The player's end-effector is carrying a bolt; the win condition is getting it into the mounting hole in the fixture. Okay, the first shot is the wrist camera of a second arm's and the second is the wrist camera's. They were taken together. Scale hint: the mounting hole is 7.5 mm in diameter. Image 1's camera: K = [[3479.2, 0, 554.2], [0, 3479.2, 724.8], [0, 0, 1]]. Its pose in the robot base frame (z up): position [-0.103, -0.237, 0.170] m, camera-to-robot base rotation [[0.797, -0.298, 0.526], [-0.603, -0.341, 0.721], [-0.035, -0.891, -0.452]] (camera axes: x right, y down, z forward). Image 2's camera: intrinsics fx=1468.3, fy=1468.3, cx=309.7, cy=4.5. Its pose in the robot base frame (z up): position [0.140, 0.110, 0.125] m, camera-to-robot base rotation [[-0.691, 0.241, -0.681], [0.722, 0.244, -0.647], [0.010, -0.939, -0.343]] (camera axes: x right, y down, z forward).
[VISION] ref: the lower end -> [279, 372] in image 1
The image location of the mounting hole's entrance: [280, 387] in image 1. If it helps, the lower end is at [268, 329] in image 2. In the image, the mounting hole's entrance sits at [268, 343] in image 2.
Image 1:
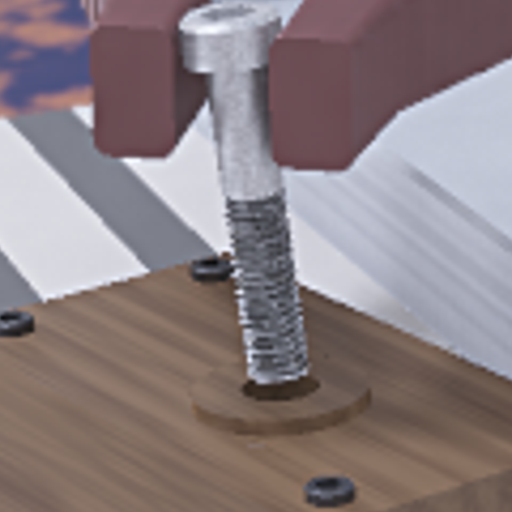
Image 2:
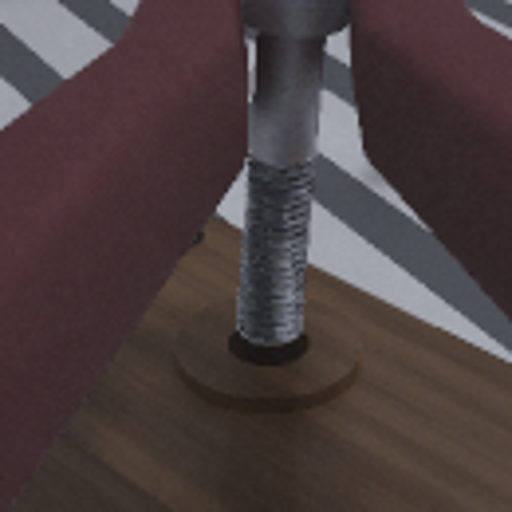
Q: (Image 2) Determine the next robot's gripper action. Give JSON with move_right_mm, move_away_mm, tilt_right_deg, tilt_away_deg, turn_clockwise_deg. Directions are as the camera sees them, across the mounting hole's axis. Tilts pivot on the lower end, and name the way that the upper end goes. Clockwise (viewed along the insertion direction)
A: {"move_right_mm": 0.0, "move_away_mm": 0.0, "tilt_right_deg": -4, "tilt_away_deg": 1, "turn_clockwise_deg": 0}
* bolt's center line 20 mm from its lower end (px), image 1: [250, 169]
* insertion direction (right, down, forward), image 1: [0.04, 0.89, 0.45]
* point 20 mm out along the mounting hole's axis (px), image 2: [268, 143]
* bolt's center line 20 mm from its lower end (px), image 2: [284, 130]
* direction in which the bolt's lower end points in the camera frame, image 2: [-0.08, 0.93, 0.35]
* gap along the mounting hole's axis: 1.4 mm
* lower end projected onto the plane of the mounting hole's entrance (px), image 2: [268, 343]
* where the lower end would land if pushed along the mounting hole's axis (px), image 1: [280, 386]
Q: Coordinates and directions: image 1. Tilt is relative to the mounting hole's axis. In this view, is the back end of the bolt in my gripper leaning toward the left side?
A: Yes
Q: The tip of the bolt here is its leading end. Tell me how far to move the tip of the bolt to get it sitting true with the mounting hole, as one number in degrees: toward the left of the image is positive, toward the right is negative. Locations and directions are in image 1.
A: 4°
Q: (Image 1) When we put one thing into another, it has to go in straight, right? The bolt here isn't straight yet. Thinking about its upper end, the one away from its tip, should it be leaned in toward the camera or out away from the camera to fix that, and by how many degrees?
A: In toward the camera, 2 degrees.
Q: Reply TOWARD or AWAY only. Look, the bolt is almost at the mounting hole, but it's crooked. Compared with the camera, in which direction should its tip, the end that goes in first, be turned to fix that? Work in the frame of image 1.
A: AWAY
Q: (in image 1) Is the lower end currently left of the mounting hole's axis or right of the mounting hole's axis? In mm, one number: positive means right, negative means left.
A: 0.0
